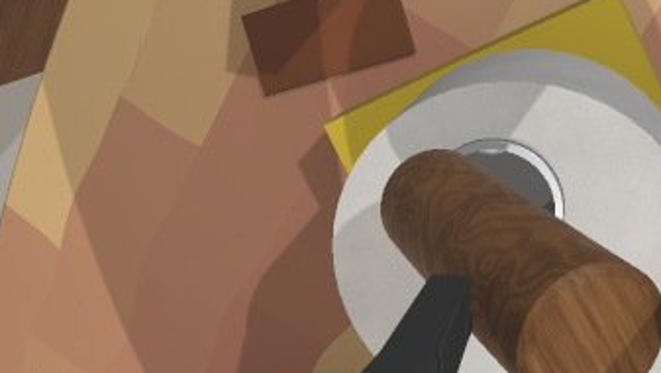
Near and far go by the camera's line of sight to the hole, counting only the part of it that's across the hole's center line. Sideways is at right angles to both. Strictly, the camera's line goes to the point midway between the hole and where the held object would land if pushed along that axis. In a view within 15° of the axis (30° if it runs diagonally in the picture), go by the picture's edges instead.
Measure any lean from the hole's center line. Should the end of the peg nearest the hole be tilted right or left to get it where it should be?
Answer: right

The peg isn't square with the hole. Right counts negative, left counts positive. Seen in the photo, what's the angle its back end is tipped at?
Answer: -26°

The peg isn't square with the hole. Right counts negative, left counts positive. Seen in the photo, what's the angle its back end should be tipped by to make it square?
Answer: 26°

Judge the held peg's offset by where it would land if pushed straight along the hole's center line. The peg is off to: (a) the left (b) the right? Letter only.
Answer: a

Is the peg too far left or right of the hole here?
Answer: left

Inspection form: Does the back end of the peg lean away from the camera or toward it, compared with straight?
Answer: The back end leans 16° toward the camera.

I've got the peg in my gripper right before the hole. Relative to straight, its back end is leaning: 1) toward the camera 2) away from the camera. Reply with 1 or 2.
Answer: 1
